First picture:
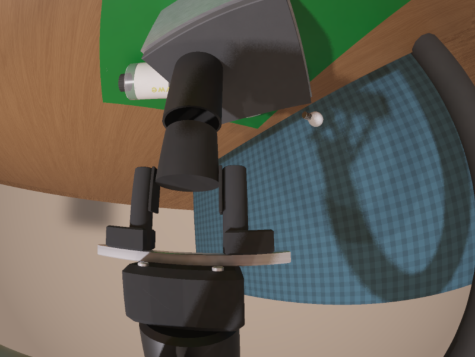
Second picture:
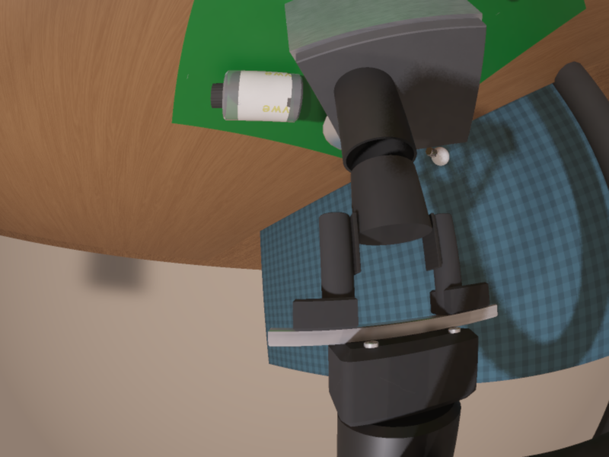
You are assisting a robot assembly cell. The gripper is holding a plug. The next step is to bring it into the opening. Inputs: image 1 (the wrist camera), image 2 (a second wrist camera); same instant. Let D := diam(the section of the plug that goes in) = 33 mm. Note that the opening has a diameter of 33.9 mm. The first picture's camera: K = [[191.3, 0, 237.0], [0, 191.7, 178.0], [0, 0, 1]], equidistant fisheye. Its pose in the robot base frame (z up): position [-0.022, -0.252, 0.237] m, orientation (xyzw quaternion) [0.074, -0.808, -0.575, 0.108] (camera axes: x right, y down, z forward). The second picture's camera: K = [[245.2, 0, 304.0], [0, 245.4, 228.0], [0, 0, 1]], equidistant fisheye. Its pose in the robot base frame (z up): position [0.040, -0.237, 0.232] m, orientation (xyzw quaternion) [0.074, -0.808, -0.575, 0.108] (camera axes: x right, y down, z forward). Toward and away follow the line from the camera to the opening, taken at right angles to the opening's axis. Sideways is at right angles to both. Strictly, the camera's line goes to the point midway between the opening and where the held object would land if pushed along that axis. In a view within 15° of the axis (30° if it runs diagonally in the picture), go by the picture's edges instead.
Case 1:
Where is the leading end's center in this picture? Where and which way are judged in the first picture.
[191, 134]

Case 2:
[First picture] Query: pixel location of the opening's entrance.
[191, 124]

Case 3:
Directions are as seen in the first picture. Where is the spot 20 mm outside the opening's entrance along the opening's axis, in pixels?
[189, 153]

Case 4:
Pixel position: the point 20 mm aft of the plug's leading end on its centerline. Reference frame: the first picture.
[188, 166]

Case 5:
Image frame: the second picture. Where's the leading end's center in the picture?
[383, 173]

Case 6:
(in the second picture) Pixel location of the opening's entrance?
[380, 159]

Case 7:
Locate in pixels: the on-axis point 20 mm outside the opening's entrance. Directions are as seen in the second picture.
[386, 197]

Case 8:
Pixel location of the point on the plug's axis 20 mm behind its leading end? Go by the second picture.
[389, 213]

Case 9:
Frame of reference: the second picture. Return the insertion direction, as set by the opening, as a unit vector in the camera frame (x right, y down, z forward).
[-0.02, -0.96, 0.29]

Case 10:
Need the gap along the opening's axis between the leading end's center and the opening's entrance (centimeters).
0.75

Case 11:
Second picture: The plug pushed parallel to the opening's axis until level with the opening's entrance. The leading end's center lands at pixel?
[380, 159]

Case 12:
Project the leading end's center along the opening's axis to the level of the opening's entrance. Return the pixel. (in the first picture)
[192, 124]

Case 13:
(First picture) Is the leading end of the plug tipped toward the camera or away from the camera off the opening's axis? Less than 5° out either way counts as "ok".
ok

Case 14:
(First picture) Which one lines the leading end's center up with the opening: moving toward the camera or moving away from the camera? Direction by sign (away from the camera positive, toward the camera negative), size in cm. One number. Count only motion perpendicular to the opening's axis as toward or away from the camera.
-0.02

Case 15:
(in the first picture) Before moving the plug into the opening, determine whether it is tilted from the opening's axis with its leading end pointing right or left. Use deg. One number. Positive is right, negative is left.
0

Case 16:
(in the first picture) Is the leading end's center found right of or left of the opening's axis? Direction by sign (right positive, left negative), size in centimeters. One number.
0.03

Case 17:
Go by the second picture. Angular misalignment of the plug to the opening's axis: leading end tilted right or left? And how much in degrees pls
0°
